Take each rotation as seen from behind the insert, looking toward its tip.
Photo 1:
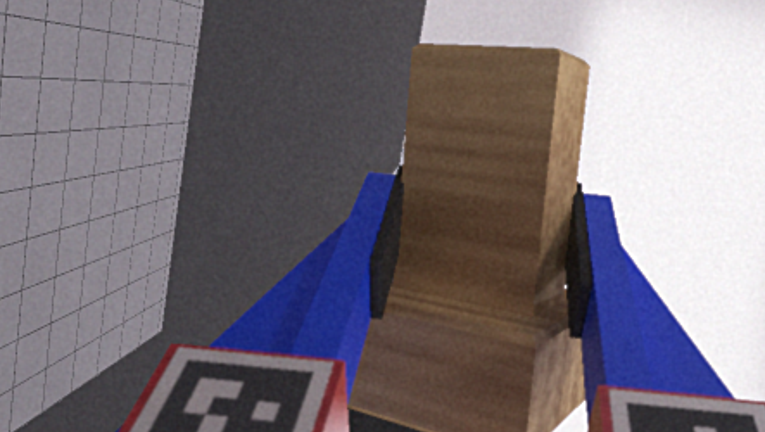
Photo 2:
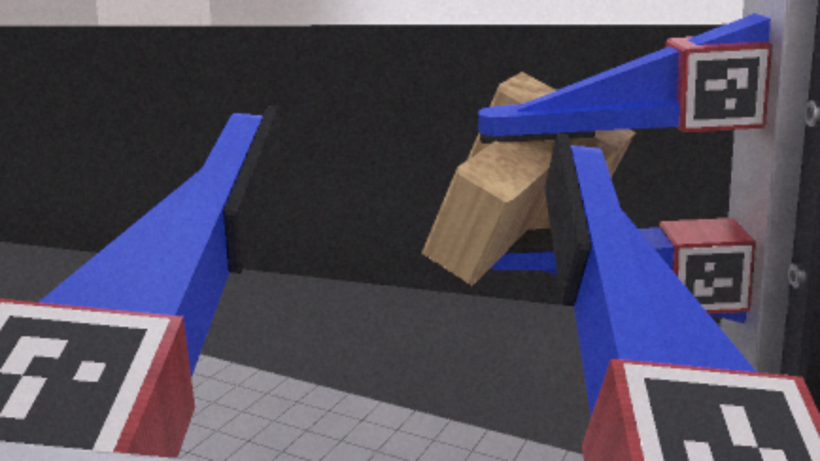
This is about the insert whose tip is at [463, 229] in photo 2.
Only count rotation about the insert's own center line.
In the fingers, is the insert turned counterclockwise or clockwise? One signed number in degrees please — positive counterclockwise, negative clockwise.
25
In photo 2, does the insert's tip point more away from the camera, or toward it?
toward
